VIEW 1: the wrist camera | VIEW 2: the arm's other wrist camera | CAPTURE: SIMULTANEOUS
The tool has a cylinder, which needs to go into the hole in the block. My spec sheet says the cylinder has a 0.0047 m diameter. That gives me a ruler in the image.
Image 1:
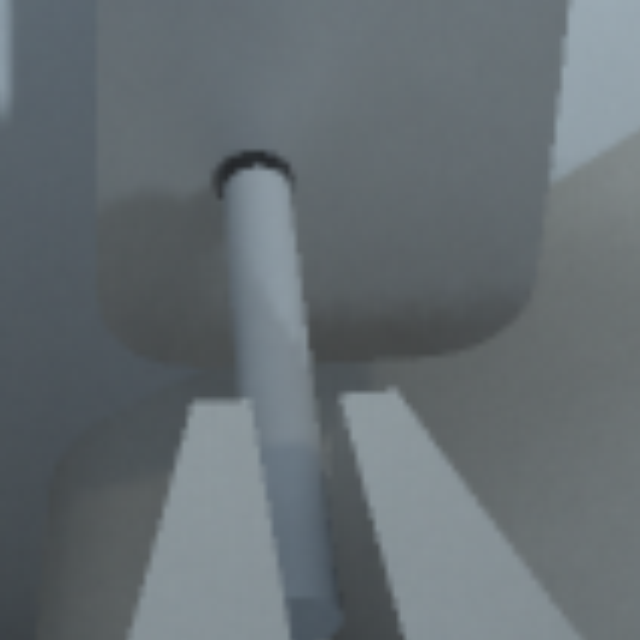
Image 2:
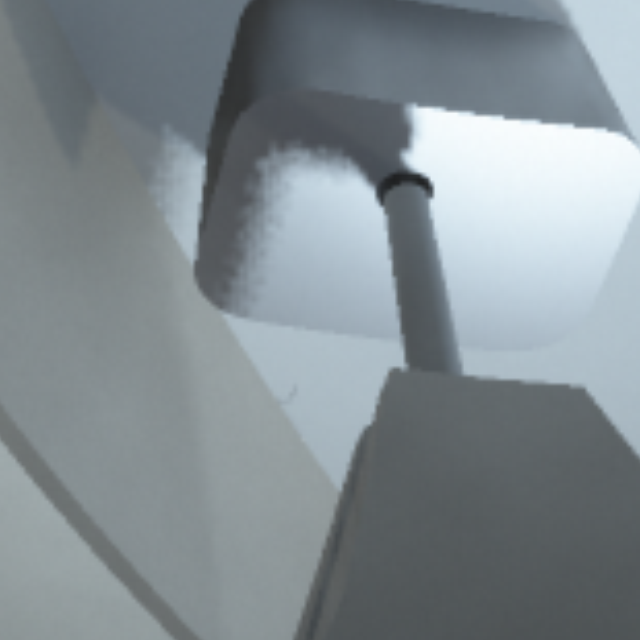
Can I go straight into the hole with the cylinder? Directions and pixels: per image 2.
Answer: Yes. It's lined up and straight, so guide it straight in.
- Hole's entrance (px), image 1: (252, 182)
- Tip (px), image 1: (256, 192)
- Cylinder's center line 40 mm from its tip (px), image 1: (294, 596)
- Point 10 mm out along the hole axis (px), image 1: (259, 264)
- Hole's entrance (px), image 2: (404, 192)
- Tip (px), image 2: (406, 201)
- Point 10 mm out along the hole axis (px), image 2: (414, 248)
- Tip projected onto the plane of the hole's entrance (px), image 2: (404, 194)
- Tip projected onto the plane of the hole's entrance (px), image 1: (255, 182)
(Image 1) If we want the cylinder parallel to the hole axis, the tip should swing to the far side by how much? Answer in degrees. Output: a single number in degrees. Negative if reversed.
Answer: 0
